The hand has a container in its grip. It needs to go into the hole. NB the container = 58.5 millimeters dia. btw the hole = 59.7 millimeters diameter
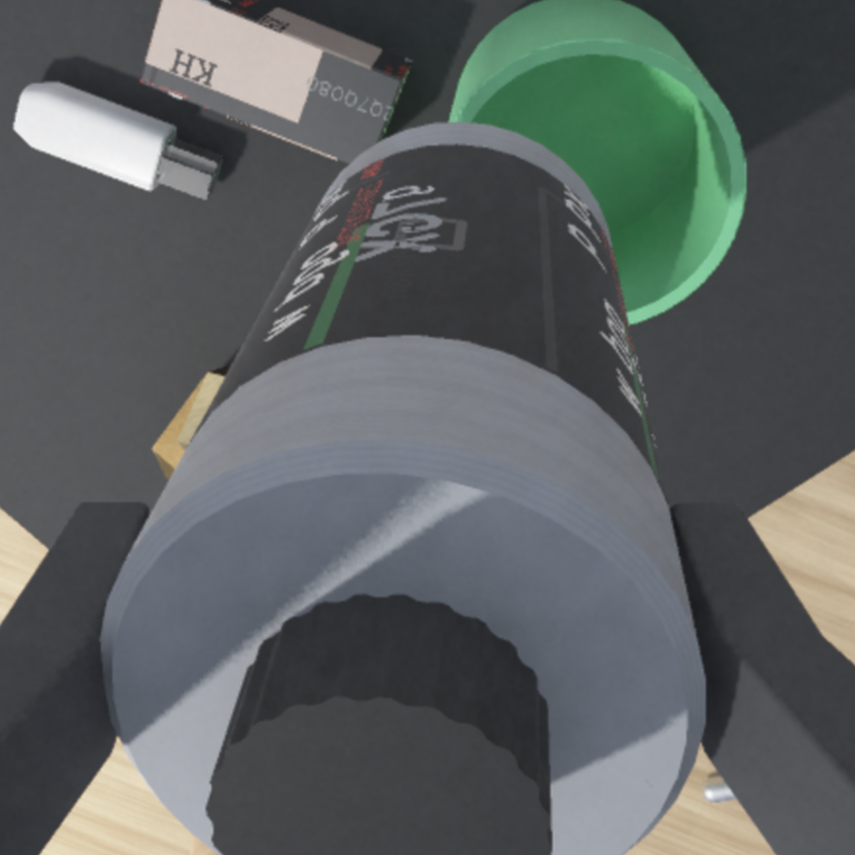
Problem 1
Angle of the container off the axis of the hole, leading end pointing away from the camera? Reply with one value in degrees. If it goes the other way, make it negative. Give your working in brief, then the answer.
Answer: Leading end at (459, 266)
50 mm back along its center line: (440, 397)
If it were straight, that would be at (440, 397)
The difference has a component of 0.0 px closer to the camera
At about 5.93 px/mm, that's 0.0 / 5.93 = 0.0 mm
Its back end leans asin(0.0 / 50) = 0° that way
Answer: 0

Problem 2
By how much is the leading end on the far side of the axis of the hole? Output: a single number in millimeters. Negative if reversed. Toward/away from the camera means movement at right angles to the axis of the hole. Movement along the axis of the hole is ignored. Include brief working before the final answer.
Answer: Leading end at (459, 266), hole at (589, 192)
Gap along the axis ≈ 29.7 mm
Pushed straight in, it lands at (467, 214)
Its miss has a component of 19.8 px farther from the camera
Scale that way ≈ 4.35 px/mm
Offset = 19.8 / 4.35 = 4.6 mm
Answer: 4.6

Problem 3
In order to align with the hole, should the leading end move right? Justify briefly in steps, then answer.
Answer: Leading end at (459, 266), hole at (589, 192)
Gap along the axis ≈ 29.7 mm
Pushed straight in, it lands at (467, 214)
Its miss has a component of 122.5 px left
Scale that way ≈ 4.63 px/mm
Offset = 122.5 / 4.63 = 26.5 mm
Answer: Yes
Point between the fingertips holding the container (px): (410, 560)
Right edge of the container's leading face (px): (602, 265)
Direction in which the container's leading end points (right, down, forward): [0.09, -0.36, 0.93]
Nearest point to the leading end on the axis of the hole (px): (598, 243)
